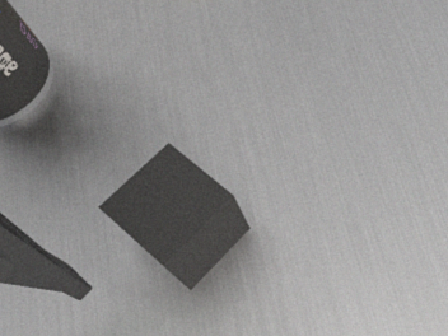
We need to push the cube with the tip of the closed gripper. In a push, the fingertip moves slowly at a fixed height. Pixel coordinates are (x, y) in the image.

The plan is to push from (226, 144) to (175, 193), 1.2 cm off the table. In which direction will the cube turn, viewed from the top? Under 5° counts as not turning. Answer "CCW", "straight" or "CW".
CCW
